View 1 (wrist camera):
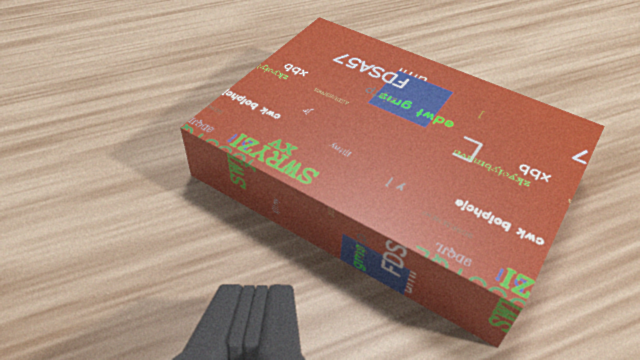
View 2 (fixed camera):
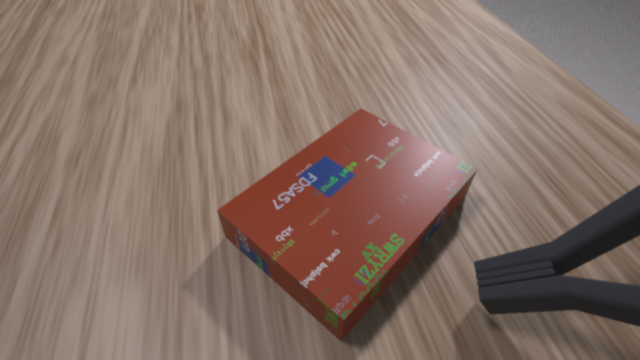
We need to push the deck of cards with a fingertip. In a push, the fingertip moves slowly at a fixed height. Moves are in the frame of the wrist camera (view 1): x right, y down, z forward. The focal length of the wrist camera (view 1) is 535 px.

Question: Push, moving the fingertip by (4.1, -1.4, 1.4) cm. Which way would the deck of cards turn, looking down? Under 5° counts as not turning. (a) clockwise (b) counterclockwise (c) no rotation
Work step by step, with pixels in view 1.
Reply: The push goes from (256, 310) to (440, 234).
In view 1, it goes mostly right.
The center of mass is at (391, 151). Projected to the push's height, it's at (392, 147).
The push's line passes below the center of mass.
Pushing right, below the center of mass, turns it counterclockwise.
Answer: b
